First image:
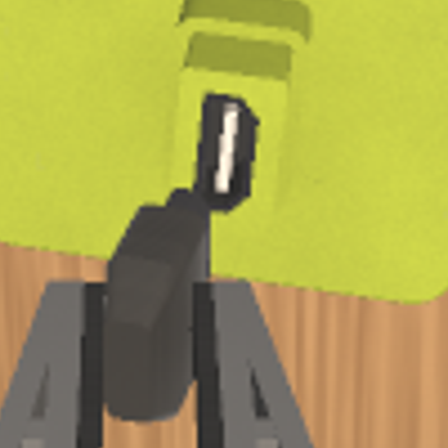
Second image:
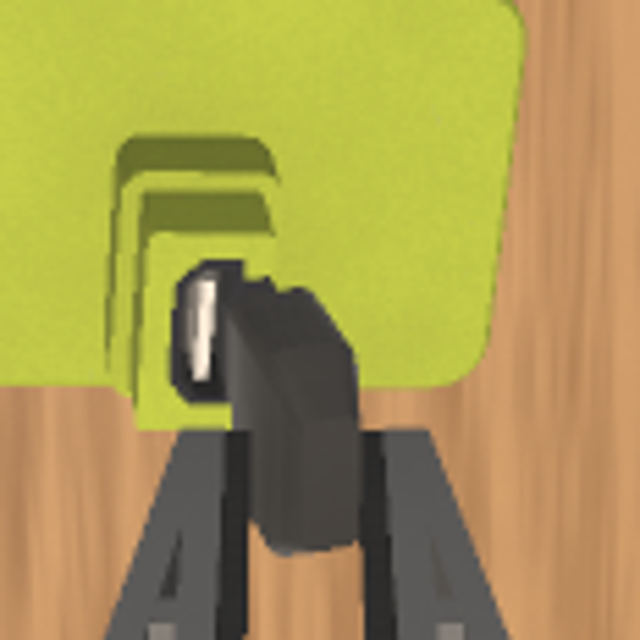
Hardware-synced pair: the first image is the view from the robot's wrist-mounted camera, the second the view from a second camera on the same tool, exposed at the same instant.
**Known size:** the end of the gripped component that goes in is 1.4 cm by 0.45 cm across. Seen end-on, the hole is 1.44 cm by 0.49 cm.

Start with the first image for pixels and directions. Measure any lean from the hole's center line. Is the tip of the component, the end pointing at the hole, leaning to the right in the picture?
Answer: Yes
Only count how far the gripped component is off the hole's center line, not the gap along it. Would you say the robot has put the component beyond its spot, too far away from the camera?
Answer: Yes
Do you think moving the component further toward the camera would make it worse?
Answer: No
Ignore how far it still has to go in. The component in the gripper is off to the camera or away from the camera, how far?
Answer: Away from the camera, 5.4 mm.
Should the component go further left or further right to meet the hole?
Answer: right
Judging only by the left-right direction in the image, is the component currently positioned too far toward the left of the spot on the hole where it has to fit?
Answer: Yes
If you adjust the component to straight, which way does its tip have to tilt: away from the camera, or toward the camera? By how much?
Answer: Away from the camera, 3 degrees
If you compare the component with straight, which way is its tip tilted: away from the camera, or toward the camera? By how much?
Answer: Toward the camera, 3 degrees
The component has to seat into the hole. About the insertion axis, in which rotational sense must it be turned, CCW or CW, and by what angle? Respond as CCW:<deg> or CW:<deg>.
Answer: CW:5
